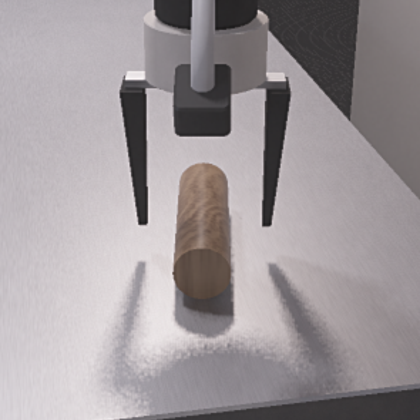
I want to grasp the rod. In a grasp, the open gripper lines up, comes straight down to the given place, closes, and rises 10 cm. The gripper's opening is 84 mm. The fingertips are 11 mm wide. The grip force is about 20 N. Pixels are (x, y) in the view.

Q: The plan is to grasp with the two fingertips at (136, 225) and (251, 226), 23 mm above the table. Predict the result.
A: It's held firmly, and lifts cleanly.
